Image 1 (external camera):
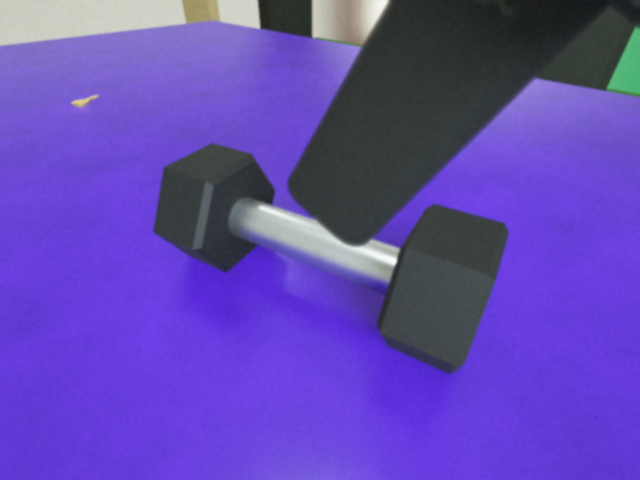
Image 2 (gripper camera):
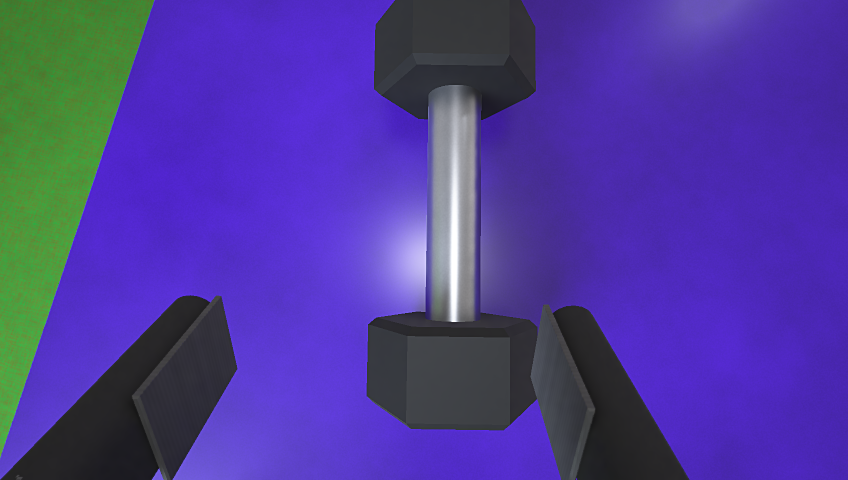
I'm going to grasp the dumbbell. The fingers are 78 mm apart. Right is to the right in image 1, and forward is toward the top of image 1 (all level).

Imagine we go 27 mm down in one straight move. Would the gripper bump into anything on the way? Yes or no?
No
